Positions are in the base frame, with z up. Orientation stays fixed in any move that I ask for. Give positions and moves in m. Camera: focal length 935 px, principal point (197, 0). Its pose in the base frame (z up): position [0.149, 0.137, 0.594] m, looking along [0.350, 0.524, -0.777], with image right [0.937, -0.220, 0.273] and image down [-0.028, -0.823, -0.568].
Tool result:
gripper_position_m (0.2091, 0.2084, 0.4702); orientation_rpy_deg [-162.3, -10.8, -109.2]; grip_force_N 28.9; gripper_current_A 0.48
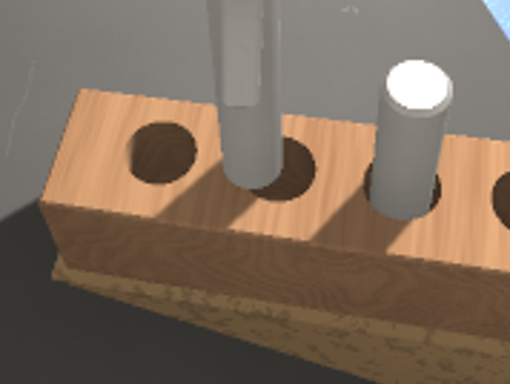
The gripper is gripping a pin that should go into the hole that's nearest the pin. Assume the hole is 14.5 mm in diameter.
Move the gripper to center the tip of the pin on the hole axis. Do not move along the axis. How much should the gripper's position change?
(0.0043, -0.0016, 0.0018)
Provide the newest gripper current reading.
0.48 A
